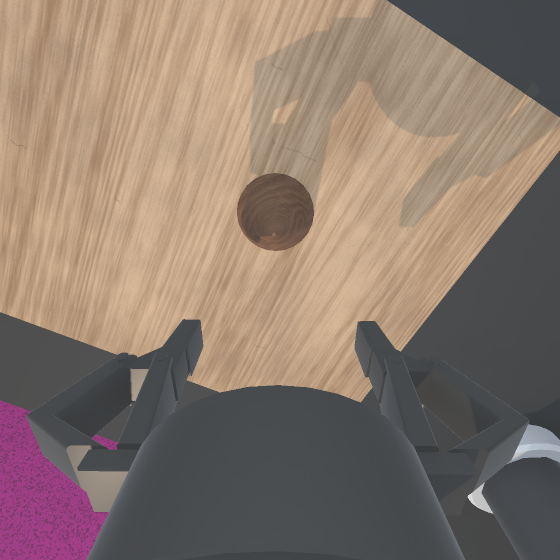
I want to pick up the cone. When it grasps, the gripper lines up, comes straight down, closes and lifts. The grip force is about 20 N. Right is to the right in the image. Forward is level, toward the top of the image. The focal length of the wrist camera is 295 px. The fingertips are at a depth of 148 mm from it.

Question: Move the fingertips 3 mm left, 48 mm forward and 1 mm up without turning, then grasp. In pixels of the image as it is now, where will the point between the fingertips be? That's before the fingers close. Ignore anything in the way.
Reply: (271, 240)

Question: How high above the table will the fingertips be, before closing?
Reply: 53 mm

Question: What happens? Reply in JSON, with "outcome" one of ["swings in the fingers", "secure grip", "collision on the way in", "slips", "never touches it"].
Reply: {"outcome": "never touches it"}

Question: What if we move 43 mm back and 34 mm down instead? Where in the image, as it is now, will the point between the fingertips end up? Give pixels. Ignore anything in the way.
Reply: (279, 360)

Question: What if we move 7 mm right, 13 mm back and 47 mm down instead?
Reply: (289, 311)

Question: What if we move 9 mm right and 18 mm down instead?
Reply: (295, 316)

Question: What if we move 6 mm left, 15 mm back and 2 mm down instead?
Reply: (267, 356)

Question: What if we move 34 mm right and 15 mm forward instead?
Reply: (349, 307)

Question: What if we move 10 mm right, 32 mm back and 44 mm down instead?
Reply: (294, 338)

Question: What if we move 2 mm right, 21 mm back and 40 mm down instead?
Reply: (282, 326)

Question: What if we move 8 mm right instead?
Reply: (295, 334)
